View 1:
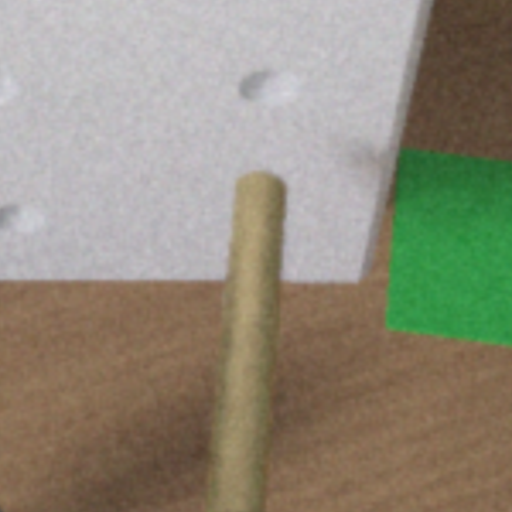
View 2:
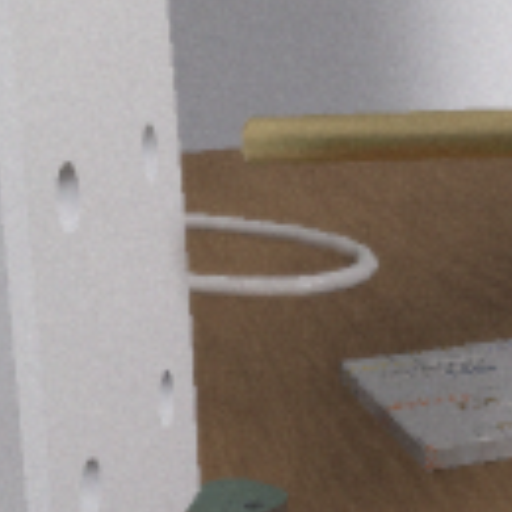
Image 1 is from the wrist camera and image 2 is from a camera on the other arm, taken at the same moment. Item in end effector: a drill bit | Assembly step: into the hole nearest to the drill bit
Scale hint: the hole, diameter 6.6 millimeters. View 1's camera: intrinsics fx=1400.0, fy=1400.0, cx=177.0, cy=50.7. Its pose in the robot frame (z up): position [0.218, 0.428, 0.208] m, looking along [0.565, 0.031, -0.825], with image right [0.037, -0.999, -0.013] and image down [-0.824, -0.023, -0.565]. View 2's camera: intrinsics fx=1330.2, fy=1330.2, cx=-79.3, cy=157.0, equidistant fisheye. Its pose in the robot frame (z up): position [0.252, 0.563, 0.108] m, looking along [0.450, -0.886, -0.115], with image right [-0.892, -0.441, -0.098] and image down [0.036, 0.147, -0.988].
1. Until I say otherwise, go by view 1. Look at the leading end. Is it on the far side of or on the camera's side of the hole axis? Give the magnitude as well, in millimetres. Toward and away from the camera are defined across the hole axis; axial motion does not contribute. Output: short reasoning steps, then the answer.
View 1: leading end at (261, 181), hole at (271, 87)
View 2: leading end at (246, 141), hole at (150, 152)
Let g be the gap along the axis, d the offset away from view 1's camera, and s the offset to the right in view 1
s ≈ -1.2 mm
In view 1 it looks 8.9 mm out along the axis: 0.84 g + 0.54 d = 8.9
In view 2 it looks -0.8 mm across the axis (down is positive): 0.98 d - 0.18 s = -0.8
Solving: g = 11.3 mm, d = -1.0 mm
Answer: Camera's side, 1.0 mm
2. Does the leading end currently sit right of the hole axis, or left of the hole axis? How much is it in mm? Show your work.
Leading end at (261, 181), hole at (271, 87)
Gap along the axis ≈ 11.3 mm
Pushed straight in, it lands at (259, 82)
Its miss has a component of 12.0 px left
Scale that way ≈ 9.95 px/mm
Offset = 12.0 / 9.95 = 1.2 mm
Answer: Left, 1.2 mm
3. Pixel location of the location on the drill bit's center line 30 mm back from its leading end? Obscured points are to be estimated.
(236, 494)
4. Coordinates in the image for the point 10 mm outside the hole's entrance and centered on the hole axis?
(273, 174)
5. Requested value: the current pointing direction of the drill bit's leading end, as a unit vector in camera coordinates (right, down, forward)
[0.10, -0.82, 0.56]
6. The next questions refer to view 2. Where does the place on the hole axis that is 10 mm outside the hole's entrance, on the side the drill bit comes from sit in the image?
(237, 149)
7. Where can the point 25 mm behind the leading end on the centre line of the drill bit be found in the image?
(476, 134)
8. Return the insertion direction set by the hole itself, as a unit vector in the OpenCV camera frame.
[-0.90, 0.04, 0.43]
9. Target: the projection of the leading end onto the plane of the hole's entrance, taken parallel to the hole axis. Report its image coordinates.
(146, 145)
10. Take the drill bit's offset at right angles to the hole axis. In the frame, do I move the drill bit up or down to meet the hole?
down
